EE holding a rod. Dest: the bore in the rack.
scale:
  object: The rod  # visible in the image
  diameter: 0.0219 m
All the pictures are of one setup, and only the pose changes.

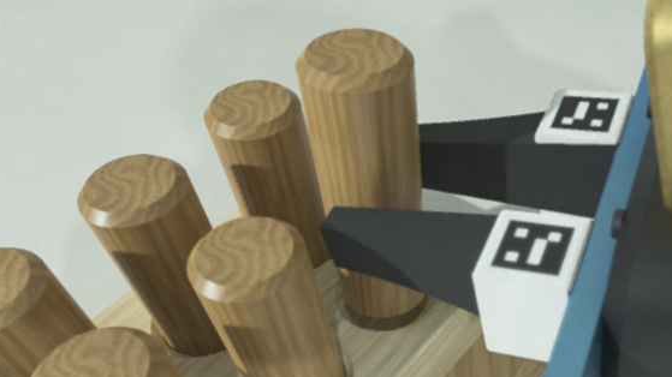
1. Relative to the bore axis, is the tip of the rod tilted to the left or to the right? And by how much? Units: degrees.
2° left
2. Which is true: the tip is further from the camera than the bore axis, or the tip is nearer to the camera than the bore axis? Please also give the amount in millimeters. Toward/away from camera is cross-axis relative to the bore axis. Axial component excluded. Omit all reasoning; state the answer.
1.9 mm nearer
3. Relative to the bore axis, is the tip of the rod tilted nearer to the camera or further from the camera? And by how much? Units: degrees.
3° nearer
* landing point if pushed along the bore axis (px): (386, 296)
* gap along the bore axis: 2.2 mm

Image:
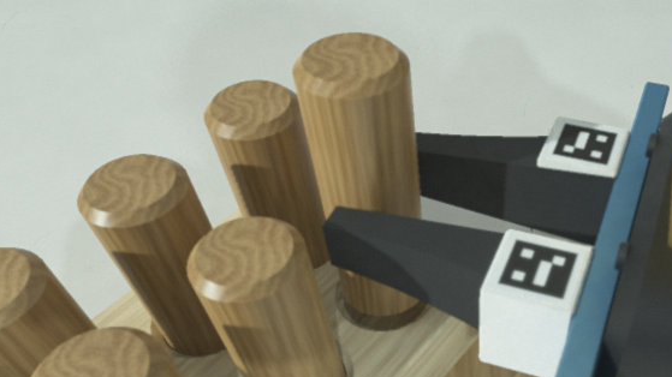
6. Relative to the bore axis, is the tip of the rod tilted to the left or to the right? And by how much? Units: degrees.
1° left
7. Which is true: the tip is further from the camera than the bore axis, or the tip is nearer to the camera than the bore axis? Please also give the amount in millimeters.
0.1 mm nearer
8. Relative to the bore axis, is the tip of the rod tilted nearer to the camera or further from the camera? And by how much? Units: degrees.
2° nearer
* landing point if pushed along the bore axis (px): (386, 291)
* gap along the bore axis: 0.9 mm

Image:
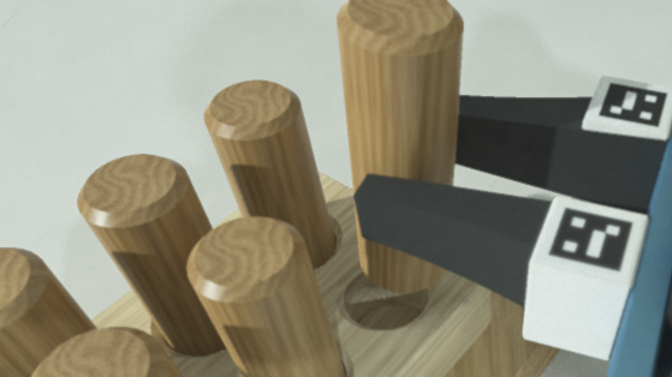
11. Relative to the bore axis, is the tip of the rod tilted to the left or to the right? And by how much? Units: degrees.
5° left
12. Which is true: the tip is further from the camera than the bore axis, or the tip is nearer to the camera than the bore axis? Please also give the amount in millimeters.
1.7 mm nearer
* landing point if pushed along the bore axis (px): (408, 292)
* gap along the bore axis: 11.1 mm

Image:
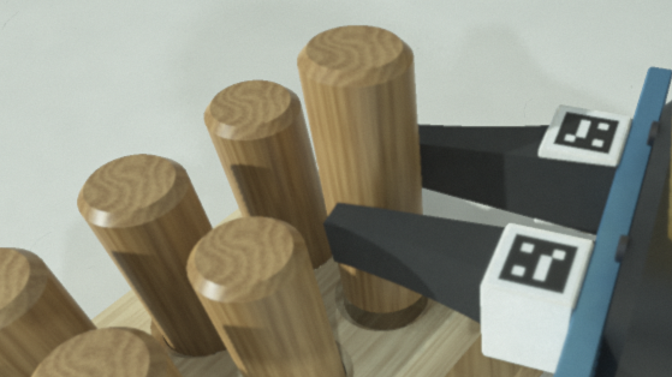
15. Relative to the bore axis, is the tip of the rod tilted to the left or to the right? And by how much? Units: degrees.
2° left
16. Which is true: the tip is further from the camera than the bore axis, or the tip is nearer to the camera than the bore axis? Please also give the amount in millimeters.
0.1 mm nearer
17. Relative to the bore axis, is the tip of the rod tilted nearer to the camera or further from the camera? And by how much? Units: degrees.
4° nearer
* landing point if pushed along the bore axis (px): (386, 291)
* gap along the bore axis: 1.7 mm

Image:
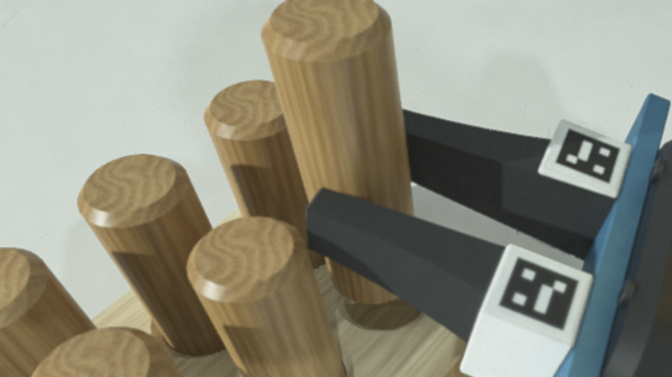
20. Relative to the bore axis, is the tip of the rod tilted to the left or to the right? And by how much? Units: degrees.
1° right
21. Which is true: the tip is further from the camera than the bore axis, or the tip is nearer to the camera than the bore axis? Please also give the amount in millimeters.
4.5 mm nearer
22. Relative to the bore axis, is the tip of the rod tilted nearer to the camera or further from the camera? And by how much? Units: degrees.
1° nearer
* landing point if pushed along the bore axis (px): (382, 304)
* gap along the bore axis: 11.5 mm

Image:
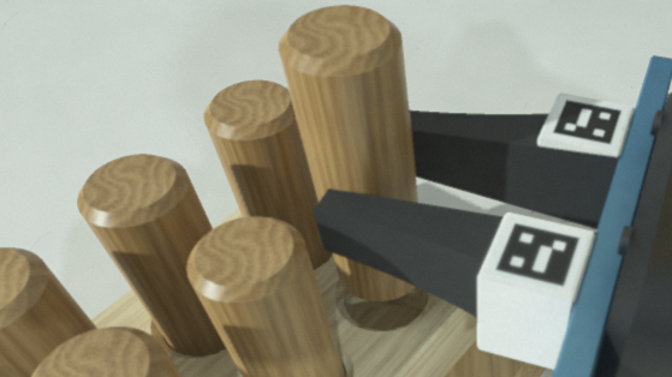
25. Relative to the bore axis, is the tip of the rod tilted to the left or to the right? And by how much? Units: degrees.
0°
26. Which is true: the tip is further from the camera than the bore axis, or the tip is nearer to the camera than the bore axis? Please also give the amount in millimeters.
0.2 mm further
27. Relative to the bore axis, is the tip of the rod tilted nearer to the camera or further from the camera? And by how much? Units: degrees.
0°
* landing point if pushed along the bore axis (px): (385, 290)
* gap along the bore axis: 6.8 mm
